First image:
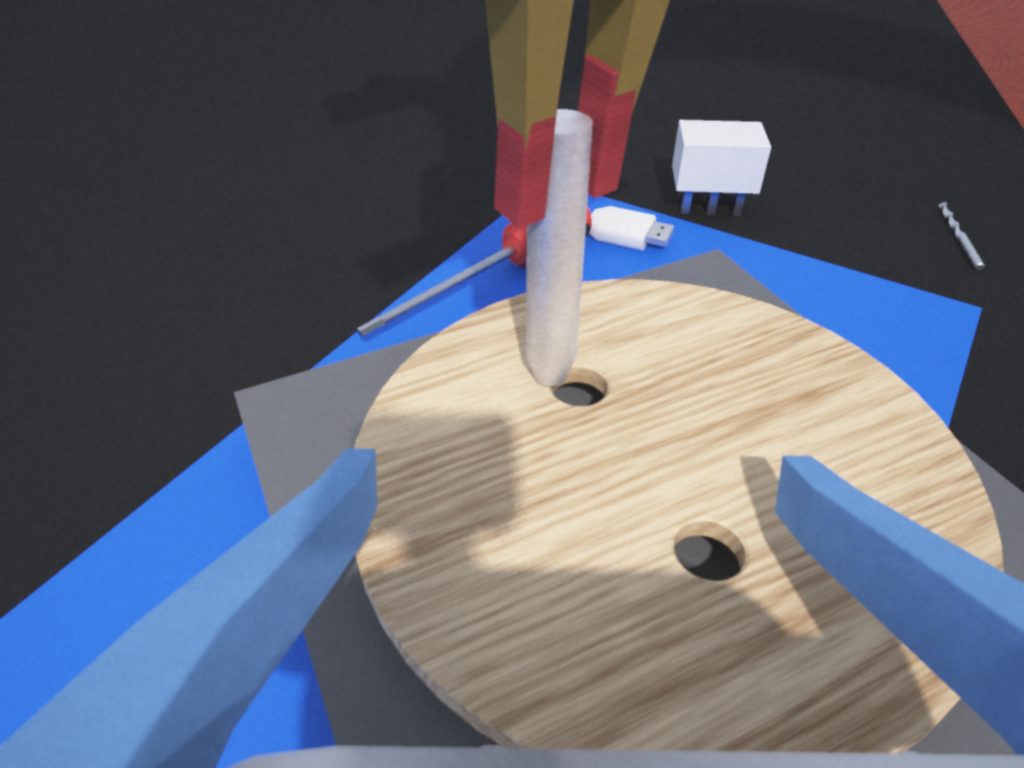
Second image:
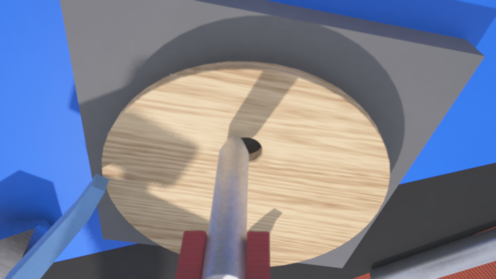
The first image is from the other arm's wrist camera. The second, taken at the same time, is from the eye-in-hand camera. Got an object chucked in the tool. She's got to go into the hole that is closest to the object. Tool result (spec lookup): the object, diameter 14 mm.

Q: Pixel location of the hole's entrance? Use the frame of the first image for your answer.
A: (579, 384)
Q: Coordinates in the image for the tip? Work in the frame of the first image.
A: (550, 375)
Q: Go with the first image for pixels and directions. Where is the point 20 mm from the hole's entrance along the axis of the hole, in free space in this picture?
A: (583, 328)
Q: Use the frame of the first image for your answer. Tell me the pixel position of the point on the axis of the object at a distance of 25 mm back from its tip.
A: (553, 302)
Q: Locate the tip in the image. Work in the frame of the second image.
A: (234, 143)
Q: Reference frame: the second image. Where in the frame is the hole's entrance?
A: (246, 150)
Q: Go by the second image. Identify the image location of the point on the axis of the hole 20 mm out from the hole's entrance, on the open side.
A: (244, 180)
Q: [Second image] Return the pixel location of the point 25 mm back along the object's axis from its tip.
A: (231, 180)
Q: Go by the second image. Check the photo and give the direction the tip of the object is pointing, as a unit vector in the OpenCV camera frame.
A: [0.01, -0.61, 0.79]
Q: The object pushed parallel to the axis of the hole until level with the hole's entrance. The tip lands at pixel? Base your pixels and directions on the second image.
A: (234, 141)
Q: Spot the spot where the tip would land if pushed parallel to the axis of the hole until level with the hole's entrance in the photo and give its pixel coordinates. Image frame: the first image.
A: (550, 380)
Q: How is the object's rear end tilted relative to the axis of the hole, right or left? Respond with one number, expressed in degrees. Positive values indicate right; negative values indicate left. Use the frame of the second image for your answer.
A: 1
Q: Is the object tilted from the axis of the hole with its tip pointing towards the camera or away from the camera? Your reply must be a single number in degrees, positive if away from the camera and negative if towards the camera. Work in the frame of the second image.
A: 2
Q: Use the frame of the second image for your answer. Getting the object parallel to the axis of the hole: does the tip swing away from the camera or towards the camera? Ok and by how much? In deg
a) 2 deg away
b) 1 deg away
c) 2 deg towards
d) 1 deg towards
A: c
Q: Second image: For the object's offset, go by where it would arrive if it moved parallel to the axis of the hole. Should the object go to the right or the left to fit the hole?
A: It should go to the right.
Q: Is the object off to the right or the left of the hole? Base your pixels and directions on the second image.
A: It's off to the left.
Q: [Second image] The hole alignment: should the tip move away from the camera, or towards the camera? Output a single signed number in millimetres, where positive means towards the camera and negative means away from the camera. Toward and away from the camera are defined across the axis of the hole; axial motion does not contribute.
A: -6
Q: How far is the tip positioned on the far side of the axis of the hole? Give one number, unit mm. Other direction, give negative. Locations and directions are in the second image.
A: -6
